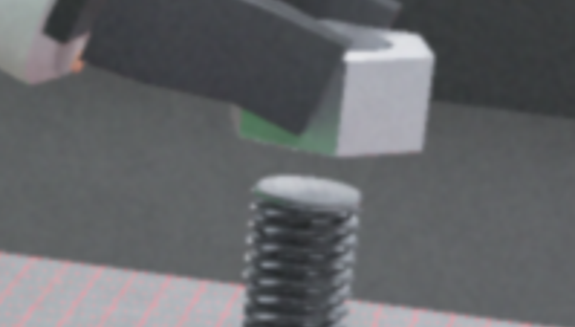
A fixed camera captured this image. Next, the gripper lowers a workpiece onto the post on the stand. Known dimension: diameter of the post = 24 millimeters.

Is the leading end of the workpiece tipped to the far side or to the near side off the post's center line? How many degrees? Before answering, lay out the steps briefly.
If it were straight, the workpiece would be seen about 78° from end-on
It's seen about 78° from end-on
Its top leans 78 - 78 = 0°
Answer: 0 degrees
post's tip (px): (308, 189)
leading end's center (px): (324, 133)
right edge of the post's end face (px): (359, 194)
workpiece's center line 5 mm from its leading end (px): (326, 110)
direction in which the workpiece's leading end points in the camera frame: [-0.06, 0.95, 0.29]
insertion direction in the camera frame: [-0.06, 0.95, 0.29]
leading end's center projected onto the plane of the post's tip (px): (317, 190)
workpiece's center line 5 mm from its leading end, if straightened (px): (326, 110)
